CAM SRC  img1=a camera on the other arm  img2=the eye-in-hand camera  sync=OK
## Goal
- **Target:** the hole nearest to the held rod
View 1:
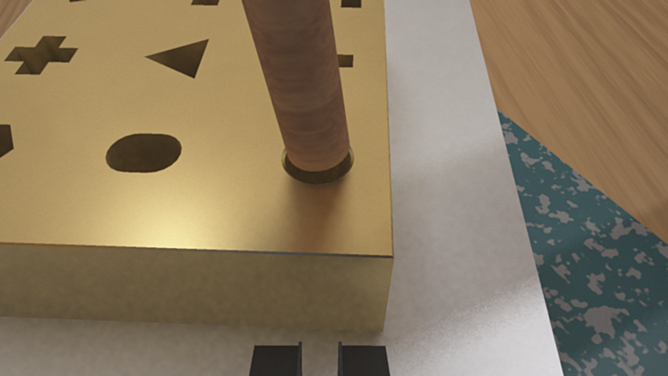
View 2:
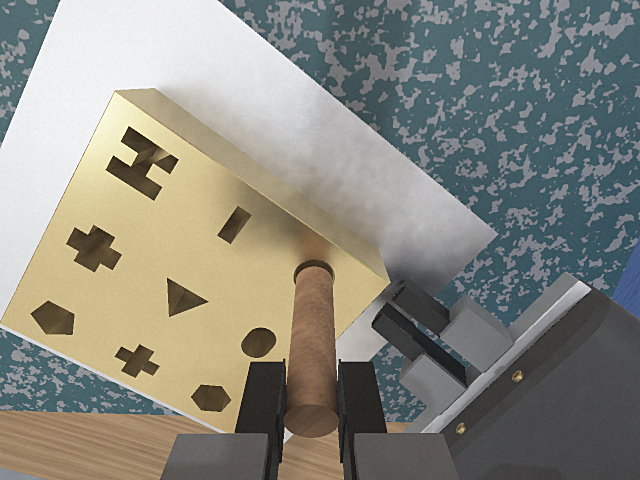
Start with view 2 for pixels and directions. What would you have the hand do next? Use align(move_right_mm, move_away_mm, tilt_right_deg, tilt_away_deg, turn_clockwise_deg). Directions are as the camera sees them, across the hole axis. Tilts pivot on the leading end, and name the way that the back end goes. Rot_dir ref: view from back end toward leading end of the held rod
align(0.0, 0.2, 1, -7, 0)
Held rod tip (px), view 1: (318, 146)
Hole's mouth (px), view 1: (317, 157)
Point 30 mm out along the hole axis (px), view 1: (313, 50)
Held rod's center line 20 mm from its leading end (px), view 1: (303, 81)
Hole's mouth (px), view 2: (314, 277)
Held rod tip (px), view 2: (314, 281)
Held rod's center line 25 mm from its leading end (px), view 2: (313, 324)
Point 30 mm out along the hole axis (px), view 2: (314, 320)
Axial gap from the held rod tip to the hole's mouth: 3 mm
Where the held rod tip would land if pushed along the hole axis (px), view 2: (314, 277)
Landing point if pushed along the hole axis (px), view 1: (318, 156)

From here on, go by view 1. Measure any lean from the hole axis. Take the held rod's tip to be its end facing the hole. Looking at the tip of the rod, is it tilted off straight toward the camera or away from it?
Away

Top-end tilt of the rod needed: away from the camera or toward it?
The top end needs tilting 3.3° away from the camera.
